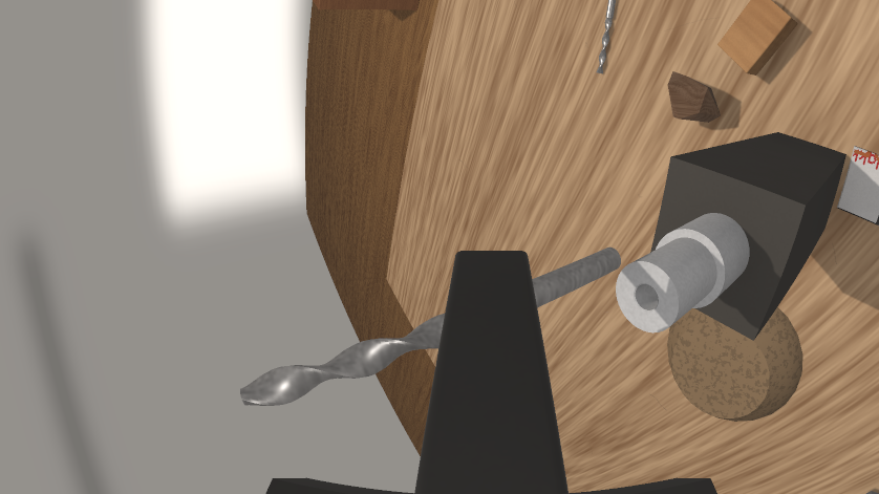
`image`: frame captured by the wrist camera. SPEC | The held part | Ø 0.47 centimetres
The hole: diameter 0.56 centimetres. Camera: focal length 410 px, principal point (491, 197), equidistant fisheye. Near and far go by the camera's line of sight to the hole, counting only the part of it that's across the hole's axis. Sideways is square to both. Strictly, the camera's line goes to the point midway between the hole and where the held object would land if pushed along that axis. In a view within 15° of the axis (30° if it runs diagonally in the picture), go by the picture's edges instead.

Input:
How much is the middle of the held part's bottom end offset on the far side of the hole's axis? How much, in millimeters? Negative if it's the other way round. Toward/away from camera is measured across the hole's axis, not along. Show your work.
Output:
Leading end at (613, 258), hole at (645, 297)
Gap along the axis ≈ 2.0 mm
Pushed straight in, it lands at (619, 255)
Its miss has a component of 3.6 px farther from the camera
Scale that way ≈ 3.78 px/mm
Offset = 3.6 / 3.78 = 1.0 mm
Answer: +1.0

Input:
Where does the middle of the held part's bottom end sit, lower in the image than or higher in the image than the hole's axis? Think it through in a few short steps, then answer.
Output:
Leading end at (613, 258), hole at (645, 297)
Gap along the axis ≈ 2.0 mm
Pushed straight in, it lands at (619, 255)
Its miss has a component of 50.4 px up in the image
Scale that way ≈ 4.93 px/mm
Offset = 50.4 / 4.93 = 10.2 mm
Answer: Higher

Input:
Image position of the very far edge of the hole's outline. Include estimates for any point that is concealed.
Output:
(636, 302)

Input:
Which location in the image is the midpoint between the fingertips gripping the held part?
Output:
(491, 301)

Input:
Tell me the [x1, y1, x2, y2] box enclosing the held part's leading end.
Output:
[605, 248, 620, 267]

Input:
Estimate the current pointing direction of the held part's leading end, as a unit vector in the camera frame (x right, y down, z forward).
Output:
[0.80, -0.18, 0.57]
